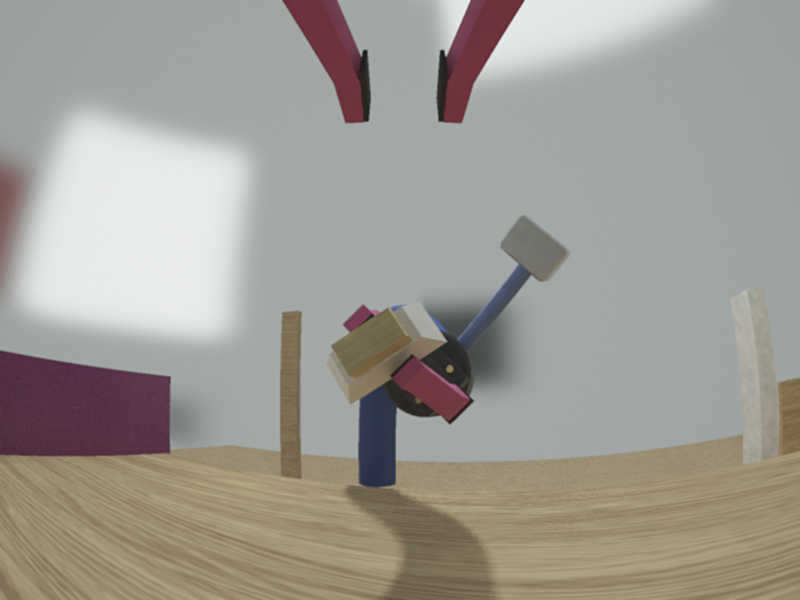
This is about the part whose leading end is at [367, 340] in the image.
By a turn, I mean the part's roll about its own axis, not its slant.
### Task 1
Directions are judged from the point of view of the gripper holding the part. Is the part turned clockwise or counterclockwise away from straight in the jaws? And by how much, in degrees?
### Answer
11° counterclockwise

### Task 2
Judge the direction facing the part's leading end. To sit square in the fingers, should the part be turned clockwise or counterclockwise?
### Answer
Counterclockwise

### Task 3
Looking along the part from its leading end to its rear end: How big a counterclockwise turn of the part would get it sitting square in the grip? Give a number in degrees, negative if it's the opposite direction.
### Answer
+11

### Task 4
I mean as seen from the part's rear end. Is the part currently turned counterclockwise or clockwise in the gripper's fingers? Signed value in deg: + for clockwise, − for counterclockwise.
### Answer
-11
